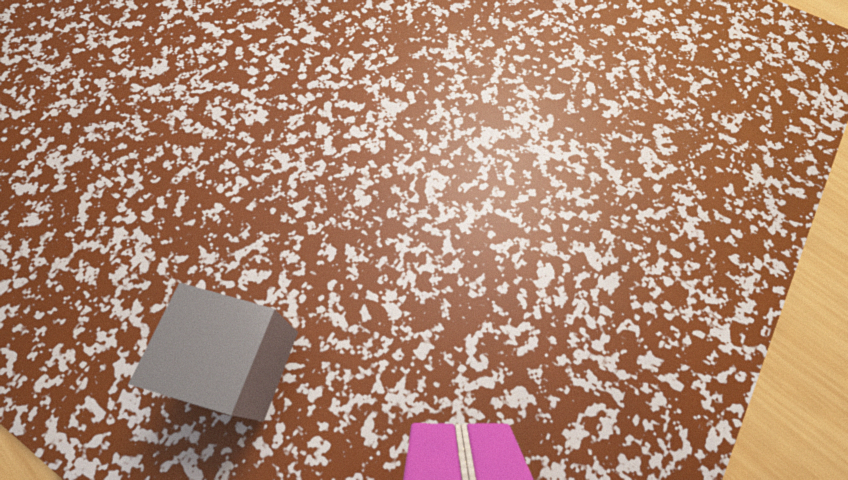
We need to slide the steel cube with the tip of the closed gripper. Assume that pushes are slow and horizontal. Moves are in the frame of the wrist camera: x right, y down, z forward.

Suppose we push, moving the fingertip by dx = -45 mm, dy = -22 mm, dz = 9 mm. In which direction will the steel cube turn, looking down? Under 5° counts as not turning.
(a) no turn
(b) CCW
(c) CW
b
